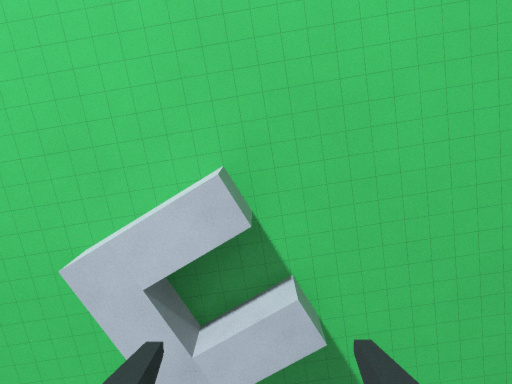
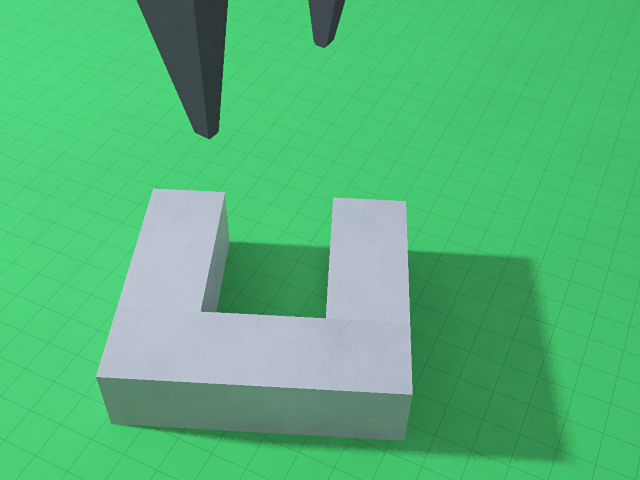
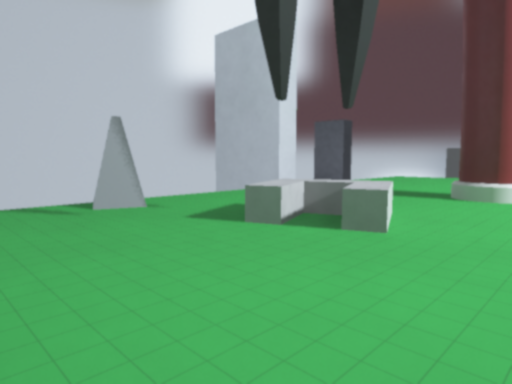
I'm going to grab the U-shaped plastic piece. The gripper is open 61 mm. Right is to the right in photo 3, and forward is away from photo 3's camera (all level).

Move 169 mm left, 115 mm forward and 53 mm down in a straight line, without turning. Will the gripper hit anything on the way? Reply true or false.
true
